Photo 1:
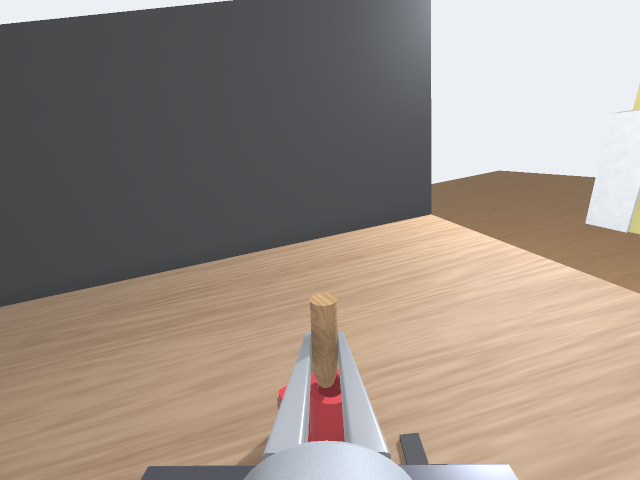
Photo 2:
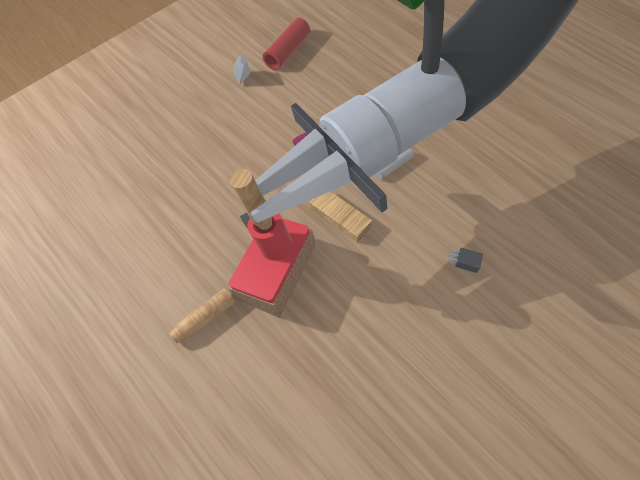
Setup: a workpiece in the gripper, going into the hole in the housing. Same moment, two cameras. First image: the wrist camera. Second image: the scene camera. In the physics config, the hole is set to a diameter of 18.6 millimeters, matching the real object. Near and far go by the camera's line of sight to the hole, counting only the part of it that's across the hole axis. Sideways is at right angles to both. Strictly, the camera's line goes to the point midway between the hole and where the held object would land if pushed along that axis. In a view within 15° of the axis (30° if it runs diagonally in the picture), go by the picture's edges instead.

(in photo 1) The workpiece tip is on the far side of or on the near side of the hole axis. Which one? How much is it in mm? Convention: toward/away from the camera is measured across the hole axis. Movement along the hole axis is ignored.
0.1 mm to the near side
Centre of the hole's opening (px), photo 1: x=330, y=384
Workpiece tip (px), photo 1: x=325, y=381
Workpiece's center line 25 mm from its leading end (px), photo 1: x=324, y=350
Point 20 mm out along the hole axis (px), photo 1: x=329, y=360
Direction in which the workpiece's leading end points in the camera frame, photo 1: [0.03, 0.97, 0.25]
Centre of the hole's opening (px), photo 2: x=264, y=223
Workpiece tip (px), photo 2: x=265, y=223
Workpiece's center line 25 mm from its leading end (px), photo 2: x=256, y=207
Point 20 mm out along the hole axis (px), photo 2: x=257, y=210
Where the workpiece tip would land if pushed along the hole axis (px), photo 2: x=266, y=225
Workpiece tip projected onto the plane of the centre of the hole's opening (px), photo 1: x=325, y=384
